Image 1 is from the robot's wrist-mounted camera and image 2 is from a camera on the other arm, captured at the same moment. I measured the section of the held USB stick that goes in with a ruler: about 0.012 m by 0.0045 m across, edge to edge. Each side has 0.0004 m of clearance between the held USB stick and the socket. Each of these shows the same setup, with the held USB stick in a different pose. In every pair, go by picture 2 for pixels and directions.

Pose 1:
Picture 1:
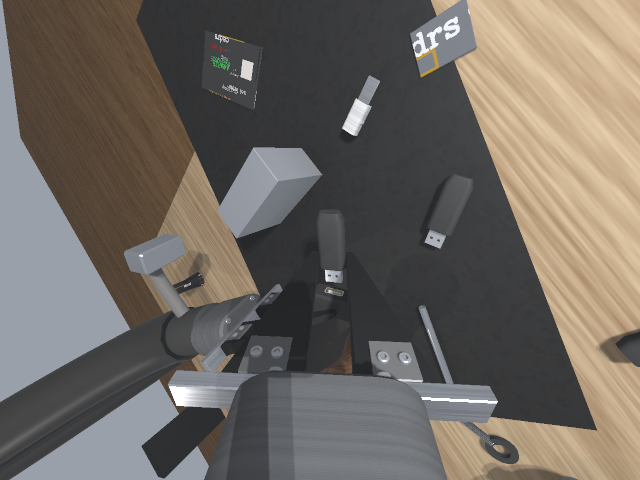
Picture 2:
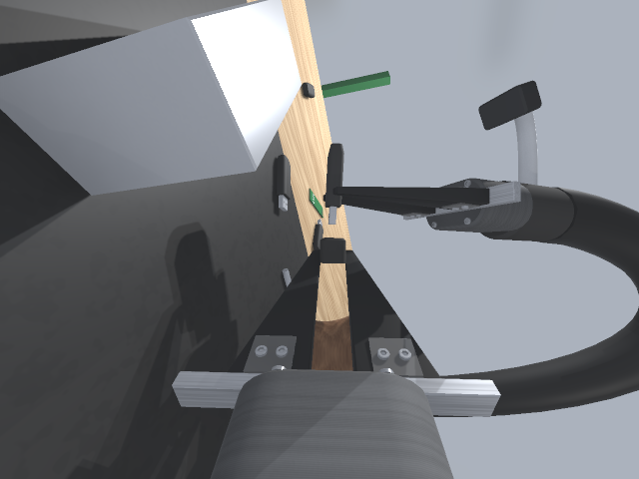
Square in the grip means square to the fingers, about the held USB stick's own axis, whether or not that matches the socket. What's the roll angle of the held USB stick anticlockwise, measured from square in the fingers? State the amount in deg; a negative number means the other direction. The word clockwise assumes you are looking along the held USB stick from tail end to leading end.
-14.4
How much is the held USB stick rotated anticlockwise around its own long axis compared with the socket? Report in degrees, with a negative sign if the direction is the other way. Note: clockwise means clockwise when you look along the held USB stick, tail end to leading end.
+4.9

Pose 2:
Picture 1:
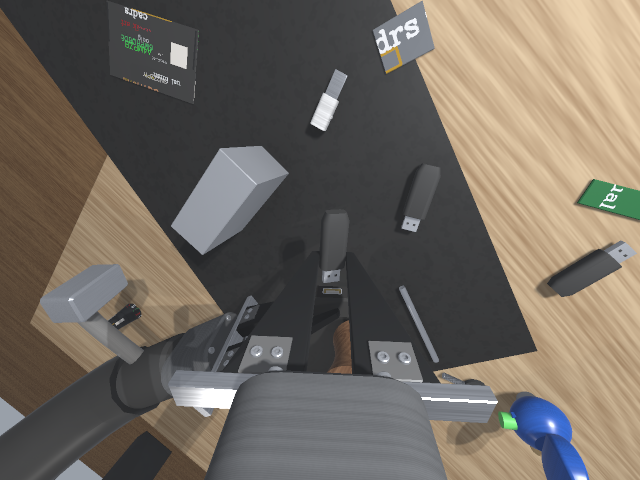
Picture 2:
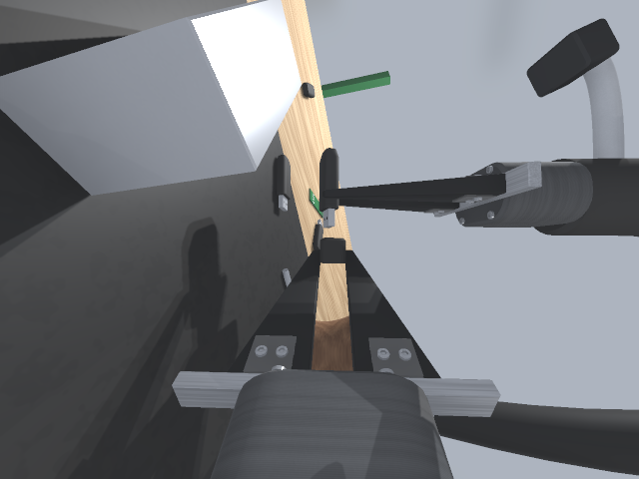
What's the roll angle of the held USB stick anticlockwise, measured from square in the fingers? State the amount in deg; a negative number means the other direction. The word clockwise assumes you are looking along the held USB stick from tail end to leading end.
+20.2
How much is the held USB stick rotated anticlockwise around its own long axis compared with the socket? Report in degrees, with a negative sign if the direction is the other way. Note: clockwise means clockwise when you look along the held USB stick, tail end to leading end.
+20.2

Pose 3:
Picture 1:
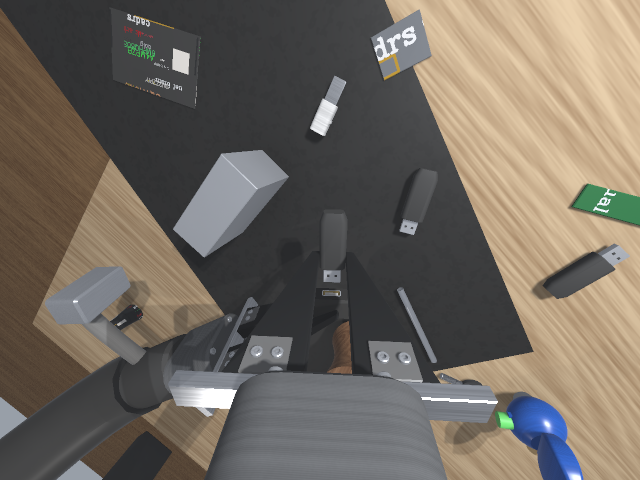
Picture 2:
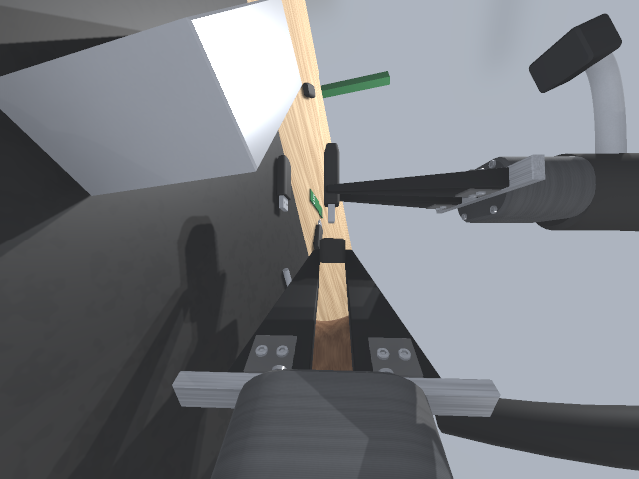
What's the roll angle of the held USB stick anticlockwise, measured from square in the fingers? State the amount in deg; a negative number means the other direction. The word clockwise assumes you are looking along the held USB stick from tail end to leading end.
0.0
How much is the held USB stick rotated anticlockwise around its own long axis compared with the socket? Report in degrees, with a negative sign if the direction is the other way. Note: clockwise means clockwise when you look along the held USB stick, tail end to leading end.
0.0
